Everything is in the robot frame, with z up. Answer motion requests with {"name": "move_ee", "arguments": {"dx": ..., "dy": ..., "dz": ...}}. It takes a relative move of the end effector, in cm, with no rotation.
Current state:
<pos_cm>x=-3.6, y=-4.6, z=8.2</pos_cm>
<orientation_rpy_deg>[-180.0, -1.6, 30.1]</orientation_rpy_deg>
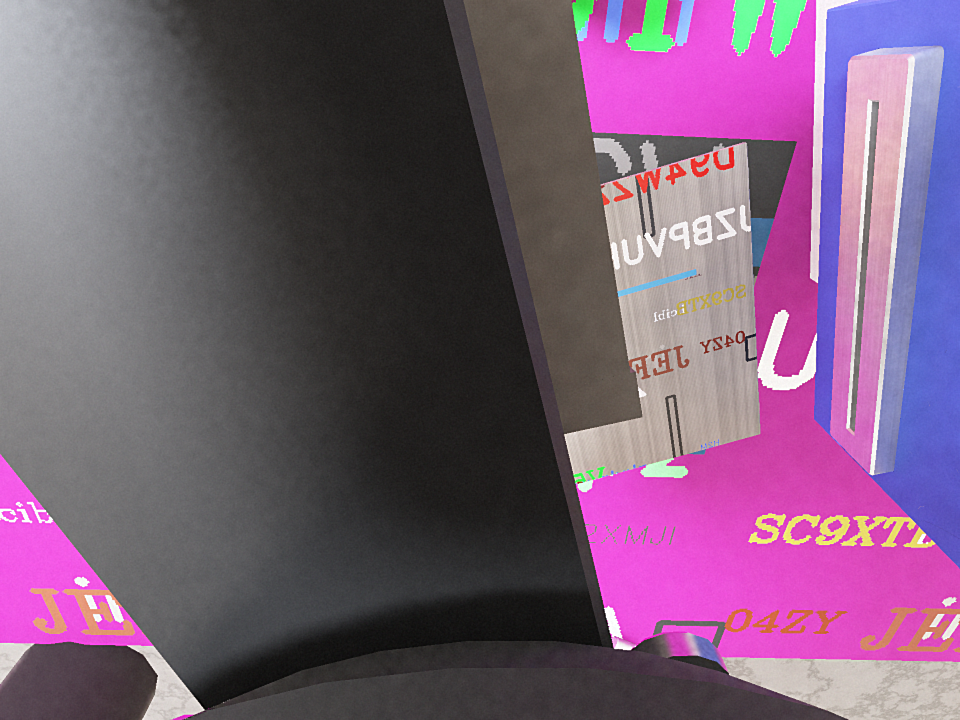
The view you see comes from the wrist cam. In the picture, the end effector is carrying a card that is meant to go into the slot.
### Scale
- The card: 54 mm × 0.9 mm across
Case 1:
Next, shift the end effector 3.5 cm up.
{"name": "move_ee", "arguments": {"dx": 0.0, "dy": 0.0, "dz": 3.5}}
